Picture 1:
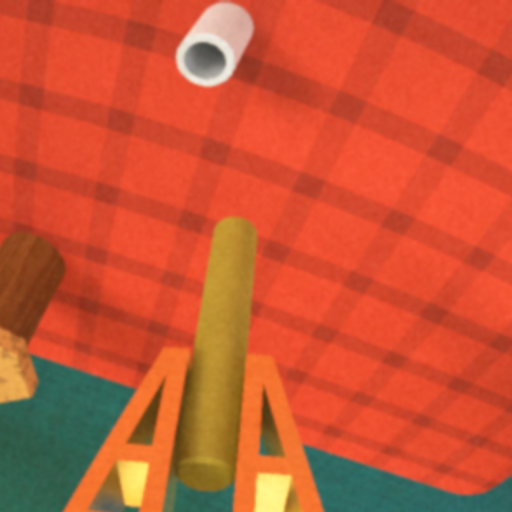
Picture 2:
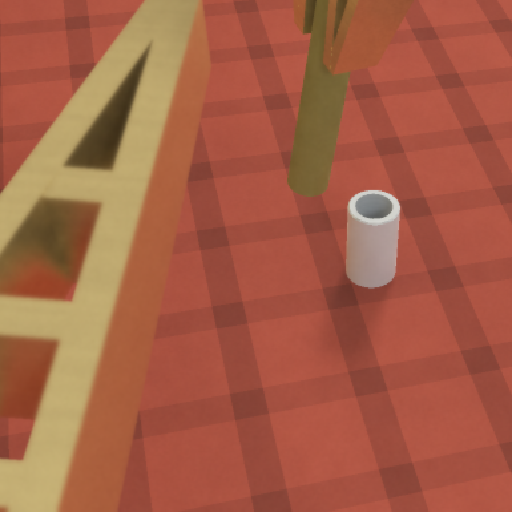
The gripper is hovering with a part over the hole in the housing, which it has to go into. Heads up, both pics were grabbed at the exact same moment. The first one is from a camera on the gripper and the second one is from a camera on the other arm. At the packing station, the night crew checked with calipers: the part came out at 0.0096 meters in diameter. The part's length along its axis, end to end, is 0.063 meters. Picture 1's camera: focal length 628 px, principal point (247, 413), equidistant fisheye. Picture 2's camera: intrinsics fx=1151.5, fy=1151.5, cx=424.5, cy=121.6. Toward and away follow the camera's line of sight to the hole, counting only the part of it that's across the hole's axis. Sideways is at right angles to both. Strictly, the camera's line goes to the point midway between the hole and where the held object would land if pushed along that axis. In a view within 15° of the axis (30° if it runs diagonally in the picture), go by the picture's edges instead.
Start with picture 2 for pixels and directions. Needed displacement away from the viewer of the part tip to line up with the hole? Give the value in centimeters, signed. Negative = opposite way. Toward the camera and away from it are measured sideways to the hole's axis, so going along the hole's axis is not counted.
2.54

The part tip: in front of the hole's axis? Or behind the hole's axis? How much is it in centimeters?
in front, 2.54 cm

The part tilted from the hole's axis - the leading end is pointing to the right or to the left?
left

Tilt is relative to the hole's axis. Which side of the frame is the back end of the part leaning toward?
Right

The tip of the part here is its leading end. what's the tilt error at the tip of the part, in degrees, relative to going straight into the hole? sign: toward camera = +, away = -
-3.9°

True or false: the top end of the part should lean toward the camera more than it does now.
False
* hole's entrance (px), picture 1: (204, 61)
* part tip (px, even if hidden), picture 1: (235, 232)
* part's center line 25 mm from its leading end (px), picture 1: (225, 309)
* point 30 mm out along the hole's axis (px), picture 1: (168, 122)
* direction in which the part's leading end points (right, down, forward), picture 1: [0.06, -0.79, 0.61]
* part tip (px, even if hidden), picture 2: (307, 183)
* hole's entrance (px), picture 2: (374, 206)
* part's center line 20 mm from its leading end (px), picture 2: (318, 120)
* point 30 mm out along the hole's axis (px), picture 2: (379, 116)
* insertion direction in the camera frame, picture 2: [-0.07, 0.79, 0.61]
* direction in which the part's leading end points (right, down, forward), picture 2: [-0.19, 0.74, 0.65]
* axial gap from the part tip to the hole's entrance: 2.91 cm
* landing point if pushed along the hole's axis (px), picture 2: (306, 273)
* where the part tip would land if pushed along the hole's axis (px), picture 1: (258, 162)

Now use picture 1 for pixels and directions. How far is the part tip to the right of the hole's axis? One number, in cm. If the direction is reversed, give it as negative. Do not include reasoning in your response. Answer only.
2.18

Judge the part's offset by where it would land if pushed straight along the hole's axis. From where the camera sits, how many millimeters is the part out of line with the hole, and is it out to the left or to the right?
21.8 mm, to the right
